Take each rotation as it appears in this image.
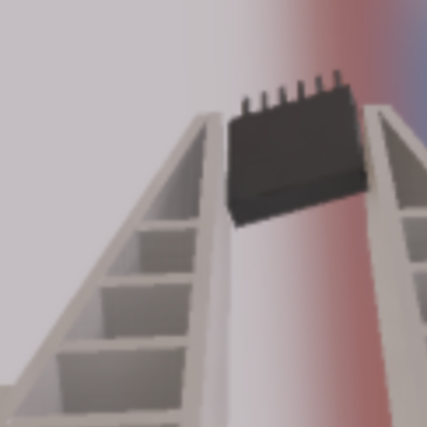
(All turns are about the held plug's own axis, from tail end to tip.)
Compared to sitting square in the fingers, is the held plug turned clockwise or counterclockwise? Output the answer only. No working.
Counterclockwise
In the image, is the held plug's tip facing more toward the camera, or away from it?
Away
